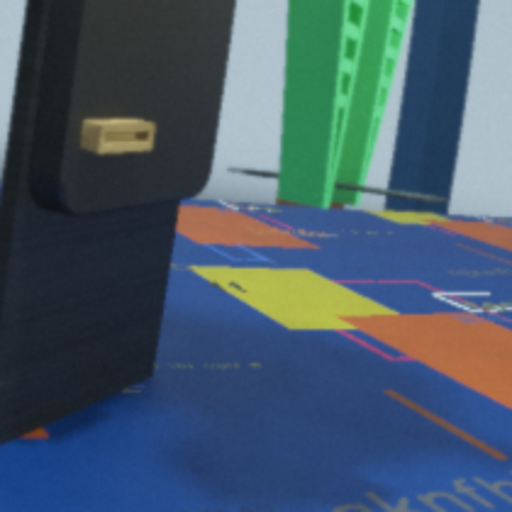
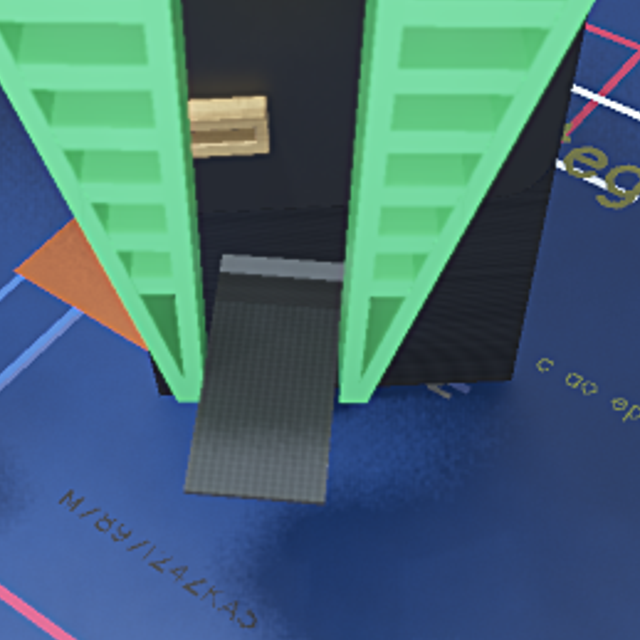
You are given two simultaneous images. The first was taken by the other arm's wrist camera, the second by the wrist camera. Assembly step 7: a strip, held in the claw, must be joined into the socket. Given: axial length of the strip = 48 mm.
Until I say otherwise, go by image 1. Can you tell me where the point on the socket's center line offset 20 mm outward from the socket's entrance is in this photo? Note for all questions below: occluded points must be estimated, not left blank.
(204, 152)
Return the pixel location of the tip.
(246, 170)
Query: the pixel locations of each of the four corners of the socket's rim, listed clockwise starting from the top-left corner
(106, 133), (150, 132), (148, 141), (104, 143)
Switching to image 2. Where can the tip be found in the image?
(284, 262)
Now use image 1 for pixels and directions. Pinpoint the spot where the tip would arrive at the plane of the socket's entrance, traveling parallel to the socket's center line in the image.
(155, 152)
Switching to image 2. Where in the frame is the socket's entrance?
(192, 139)
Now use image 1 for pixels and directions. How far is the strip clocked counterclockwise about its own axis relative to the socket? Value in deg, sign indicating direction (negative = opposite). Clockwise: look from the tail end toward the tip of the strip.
-4
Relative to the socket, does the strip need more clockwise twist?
No.
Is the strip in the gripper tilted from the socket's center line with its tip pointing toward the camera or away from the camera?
Away
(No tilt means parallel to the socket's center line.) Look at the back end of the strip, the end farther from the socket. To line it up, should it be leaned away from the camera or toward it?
Away
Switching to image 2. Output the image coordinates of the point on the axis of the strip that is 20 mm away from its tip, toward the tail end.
(272, 353)
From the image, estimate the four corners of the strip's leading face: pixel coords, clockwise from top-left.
(222, 254), (346, 263), (345, 269), (222, 260)
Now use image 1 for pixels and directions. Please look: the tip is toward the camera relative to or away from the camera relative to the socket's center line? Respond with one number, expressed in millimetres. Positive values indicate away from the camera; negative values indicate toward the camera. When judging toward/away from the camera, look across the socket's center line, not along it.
15.7
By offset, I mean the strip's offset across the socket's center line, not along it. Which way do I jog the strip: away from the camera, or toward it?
toward
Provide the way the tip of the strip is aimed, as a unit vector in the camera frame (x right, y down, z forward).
[-0.80, -0.09, 0.59]
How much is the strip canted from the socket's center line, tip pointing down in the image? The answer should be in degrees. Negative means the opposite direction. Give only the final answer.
2
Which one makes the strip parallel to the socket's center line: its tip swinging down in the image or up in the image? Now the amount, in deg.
2° up
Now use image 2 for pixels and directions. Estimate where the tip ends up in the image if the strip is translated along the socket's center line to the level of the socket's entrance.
(283, 155)
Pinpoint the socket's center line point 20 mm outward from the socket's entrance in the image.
(188, 224)
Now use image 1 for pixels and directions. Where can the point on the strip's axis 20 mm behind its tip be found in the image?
(323, 182)
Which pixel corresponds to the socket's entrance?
(128, 137)
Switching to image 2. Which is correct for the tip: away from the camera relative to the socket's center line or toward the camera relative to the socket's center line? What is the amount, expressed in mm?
2.2 mm away
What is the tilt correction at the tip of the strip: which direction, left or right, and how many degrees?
Left, 5°
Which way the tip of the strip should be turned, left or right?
It should be turned to the left.
